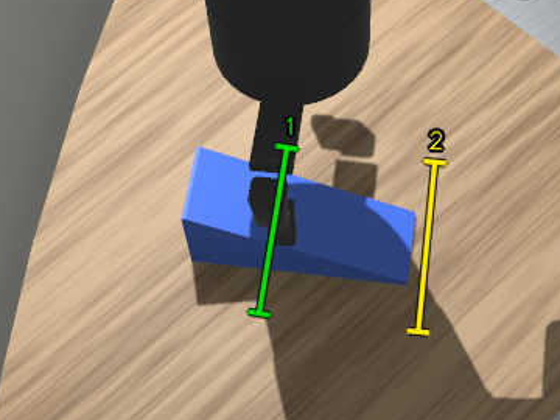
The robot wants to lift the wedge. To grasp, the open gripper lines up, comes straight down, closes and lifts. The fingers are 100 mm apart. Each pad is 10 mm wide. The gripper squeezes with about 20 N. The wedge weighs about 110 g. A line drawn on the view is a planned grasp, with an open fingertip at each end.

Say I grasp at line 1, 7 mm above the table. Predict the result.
It's held firmly, and lifts cleanly.
